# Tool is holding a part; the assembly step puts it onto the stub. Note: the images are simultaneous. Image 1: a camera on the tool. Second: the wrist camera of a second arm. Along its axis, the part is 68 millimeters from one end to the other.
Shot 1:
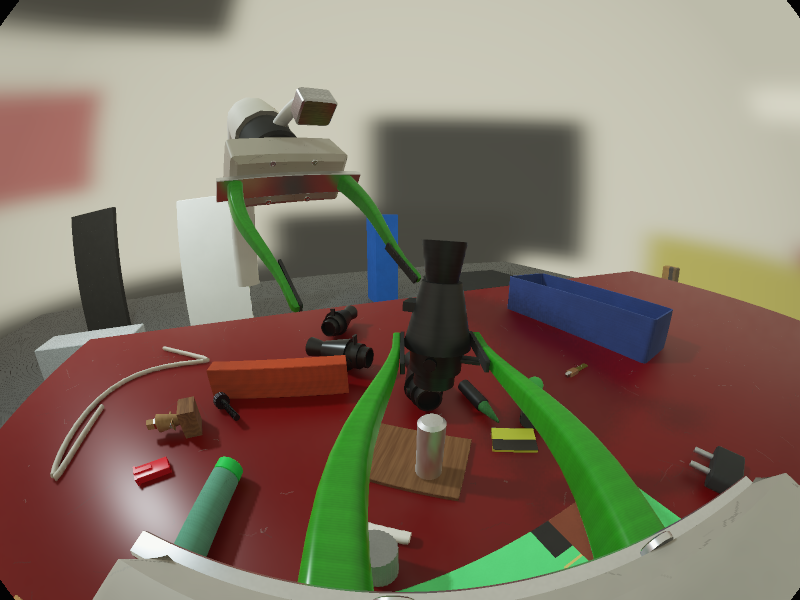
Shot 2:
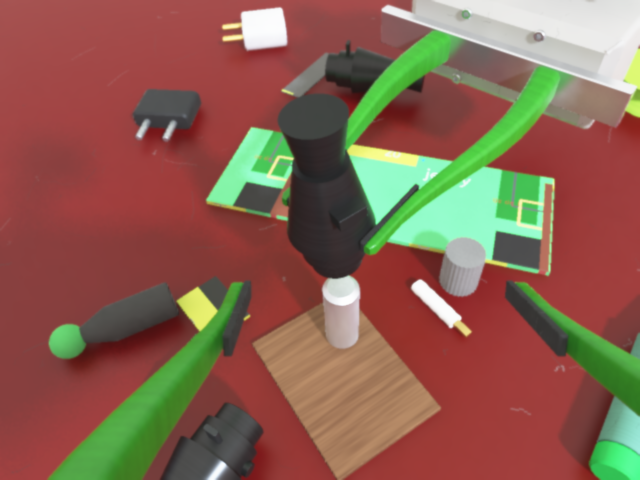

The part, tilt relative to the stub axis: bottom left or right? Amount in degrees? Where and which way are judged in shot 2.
right, 4°
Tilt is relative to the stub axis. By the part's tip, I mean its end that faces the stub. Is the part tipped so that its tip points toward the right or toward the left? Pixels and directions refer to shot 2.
Its tip points toward the right.
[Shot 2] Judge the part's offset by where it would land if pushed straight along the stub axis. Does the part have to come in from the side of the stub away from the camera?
No
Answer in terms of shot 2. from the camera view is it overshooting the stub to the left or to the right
to the left
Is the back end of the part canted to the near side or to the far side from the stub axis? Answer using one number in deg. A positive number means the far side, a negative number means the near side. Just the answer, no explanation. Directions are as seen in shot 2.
-1
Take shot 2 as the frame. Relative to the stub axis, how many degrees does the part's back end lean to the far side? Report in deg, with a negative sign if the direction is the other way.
-1
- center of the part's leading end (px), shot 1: (433, 382)
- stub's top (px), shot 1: (432, 420)
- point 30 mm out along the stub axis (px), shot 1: (434, 370)
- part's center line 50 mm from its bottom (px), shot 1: (442, 281)
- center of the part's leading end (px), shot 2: (336, 257)
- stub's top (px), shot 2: (340, 286)
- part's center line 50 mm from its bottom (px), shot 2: (320, 162)
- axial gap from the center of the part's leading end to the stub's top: 22.2 mm
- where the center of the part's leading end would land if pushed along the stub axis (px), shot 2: (337, 289)
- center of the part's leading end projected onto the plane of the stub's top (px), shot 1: (431, 417)
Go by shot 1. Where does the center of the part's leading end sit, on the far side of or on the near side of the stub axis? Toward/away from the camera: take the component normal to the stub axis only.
far side
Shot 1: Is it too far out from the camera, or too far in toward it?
Too far out from the camera, 2.1 mm.
